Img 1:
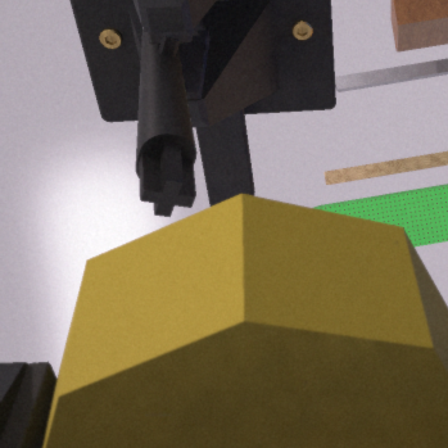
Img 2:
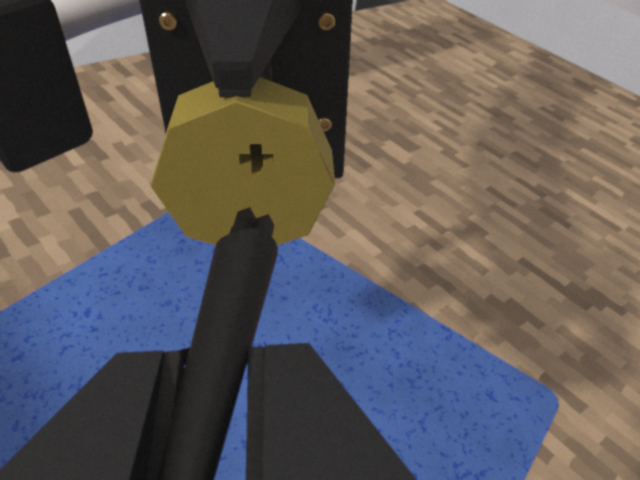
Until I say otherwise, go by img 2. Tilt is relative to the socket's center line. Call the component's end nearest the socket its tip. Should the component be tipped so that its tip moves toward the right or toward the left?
Its tip should move toward the left.

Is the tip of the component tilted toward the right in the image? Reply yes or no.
yes

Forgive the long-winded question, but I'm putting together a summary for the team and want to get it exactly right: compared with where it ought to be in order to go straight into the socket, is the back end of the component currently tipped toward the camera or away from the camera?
Toward

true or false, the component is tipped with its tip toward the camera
false

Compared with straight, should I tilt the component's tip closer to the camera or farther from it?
Closer to the camera.

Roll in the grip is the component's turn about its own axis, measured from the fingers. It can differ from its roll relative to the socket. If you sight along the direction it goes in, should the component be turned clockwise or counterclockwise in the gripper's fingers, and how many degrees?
Clockwise, 23 degrees

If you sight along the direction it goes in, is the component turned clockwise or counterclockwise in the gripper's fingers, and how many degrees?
Counterclockwise, 23 degrees

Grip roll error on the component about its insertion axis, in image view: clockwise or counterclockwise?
counterclockwise

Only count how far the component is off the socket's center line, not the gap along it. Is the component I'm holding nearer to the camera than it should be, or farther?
It's nearer than it should be.

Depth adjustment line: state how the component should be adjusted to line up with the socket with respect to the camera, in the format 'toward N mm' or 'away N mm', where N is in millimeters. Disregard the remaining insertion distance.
away 6 mm

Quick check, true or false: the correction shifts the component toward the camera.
False

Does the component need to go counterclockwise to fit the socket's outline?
No
